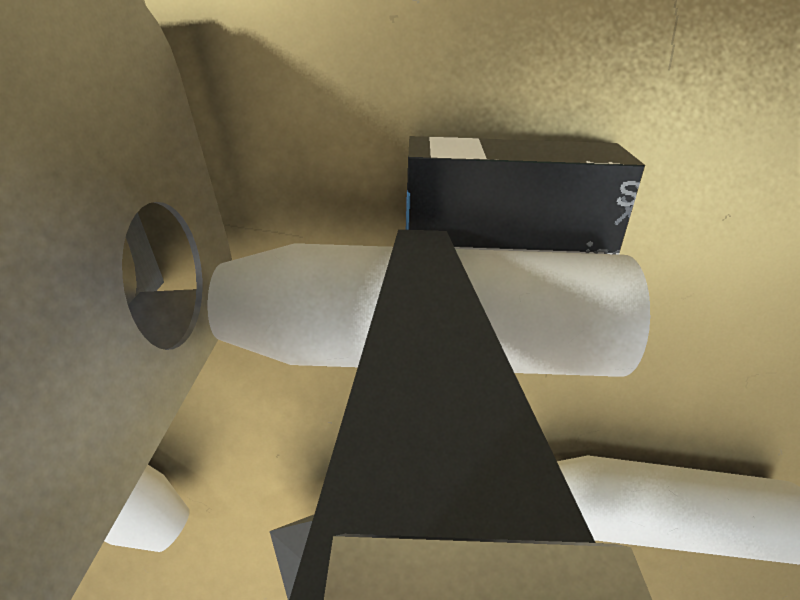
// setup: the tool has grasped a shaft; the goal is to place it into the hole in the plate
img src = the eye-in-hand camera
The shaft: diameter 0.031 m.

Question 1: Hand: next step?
Tilt the shaft's rear end 4.9° up in the image and 3.5° towards the camera, pivoting on its tip. Move the shaft 6.6 mm up in the image and 16.9 mm towards the camera. Then push it straight in.
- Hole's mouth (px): (168, 276)
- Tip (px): (222, 301)
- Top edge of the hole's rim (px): (162, 202)
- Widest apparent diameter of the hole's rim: 148 px
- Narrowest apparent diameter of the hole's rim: 79 px
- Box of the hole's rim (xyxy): [122, 201, 202, 349]
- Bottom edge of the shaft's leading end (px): (221, 339)
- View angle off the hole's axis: 61.2°
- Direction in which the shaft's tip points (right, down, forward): [-1.00, -0.03, 0.00]
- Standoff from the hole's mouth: 4.7 mm
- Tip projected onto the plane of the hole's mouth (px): (204, 302)
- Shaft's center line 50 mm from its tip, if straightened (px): (417, 291)
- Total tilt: 6.0°
